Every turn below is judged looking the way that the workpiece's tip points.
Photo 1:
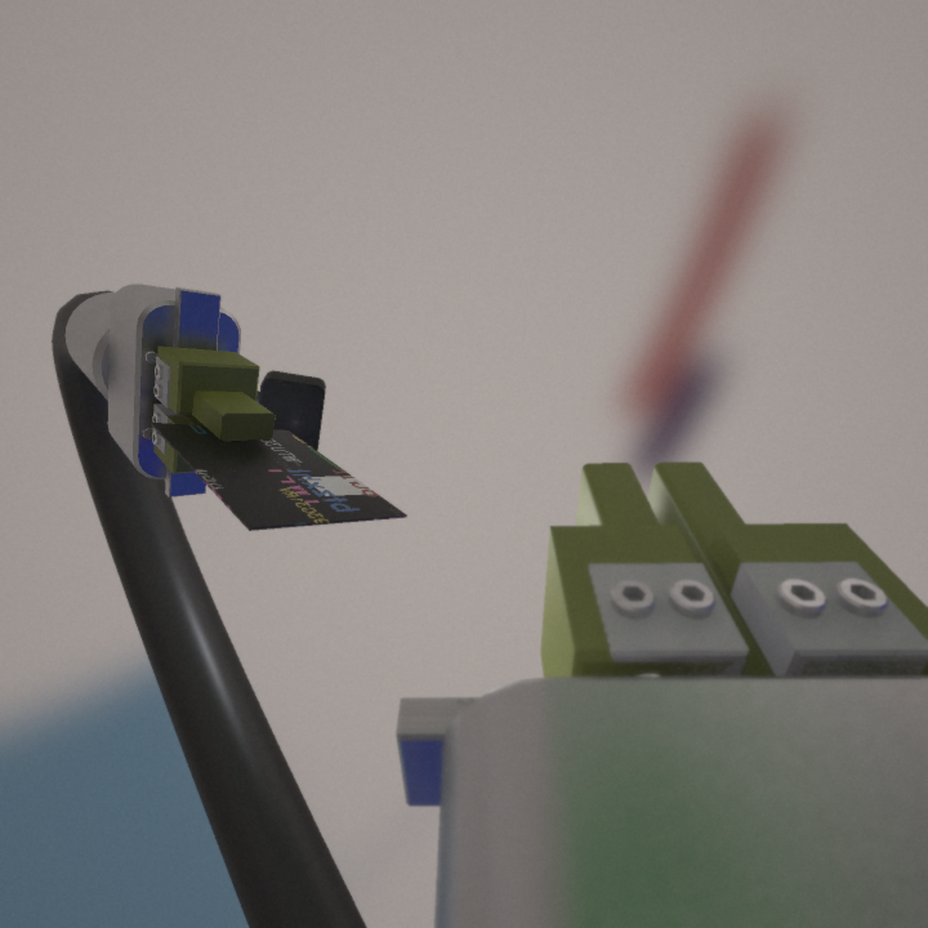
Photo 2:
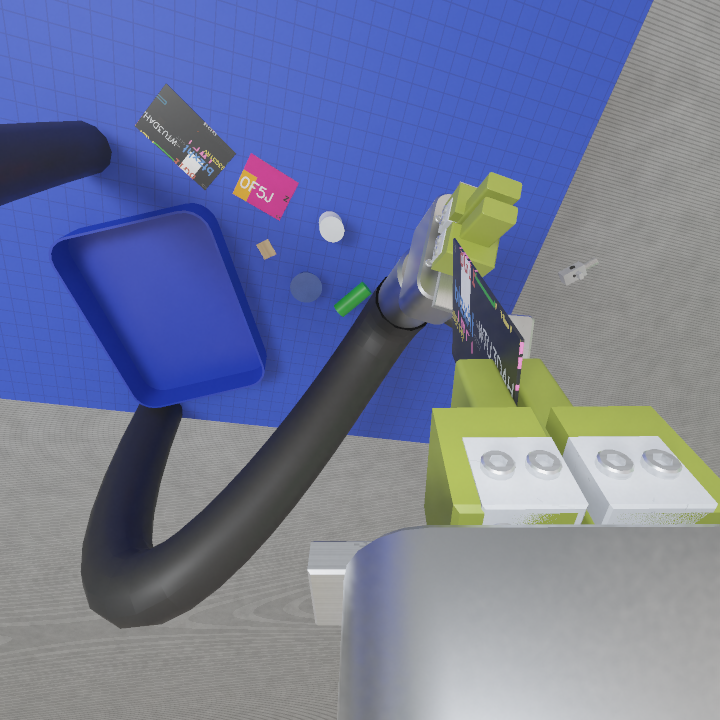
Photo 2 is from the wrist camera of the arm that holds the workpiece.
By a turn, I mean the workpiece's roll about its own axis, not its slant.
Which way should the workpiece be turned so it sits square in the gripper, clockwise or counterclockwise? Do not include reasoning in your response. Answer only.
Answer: Clockwise
